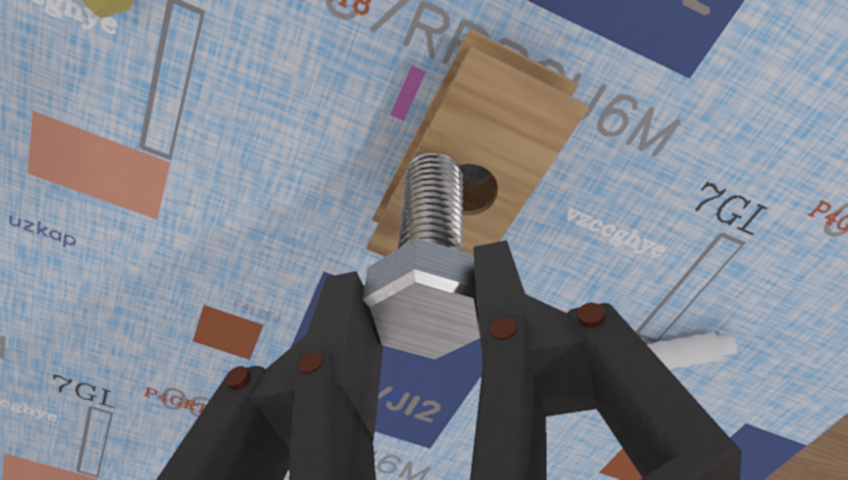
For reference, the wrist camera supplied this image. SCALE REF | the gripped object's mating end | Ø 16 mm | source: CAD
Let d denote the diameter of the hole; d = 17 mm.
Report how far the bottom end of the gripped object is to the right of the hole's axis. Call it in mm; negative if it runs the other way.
-10
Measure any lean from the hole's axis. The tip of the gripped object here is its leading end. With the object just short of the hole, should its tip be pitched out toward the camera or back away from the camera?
Back away from the camera
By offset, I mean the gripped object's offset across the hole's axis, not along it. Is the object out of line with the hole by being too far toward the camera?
Yes
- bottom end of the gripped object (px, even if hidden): [433, 174]
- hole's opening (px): [468, 190]
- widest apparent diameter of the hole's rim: 59 px
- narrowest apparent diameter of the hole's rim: 51 px
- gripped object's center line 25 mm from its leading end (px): [430, 233]
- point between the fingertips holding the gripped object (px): [426, 291]
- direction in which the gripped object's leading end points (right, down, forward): [0.04, -0.66, 0.75]
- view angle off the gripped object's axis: 36°
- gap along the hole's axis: 2 mm
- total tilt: 8°
